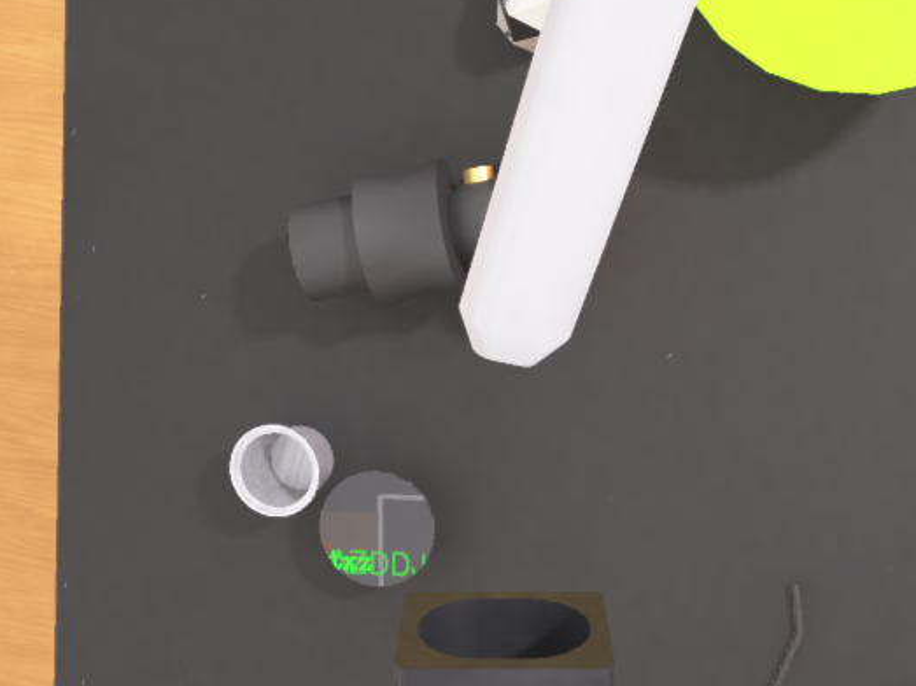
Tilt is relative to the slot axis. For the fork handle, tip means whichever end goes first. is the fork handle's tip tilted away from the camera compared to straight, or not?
yes
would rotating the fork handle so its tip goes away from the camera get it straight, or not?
no
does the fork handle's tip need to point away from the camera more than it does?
no
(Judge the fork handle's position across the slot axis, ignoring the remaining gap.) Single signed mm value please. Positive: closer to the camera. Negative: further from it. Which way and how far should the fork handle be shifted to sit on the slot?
5.8
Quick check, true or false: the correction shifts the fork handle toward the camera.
True
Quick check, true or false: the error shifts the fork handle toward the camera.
False
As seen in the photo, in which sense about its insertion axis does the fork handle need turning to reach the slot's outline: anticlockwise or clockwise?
clockwise
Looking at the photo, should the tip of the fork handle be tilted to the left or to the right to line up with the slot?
To the right.
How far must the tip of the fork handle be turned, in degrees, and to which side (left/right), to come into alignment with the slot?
16.3 degrees, right
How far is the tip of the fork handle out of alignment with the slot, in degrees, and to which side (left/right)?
16.3 degrees, left
